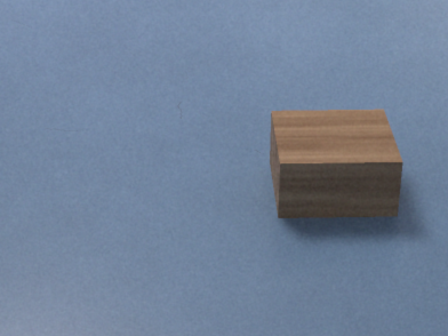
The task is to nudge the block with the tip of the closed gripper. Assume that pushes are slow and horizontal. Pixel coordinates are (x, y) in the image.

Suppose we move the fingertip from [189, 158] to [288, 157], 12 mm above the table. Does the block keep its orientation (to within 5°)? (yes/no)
yes
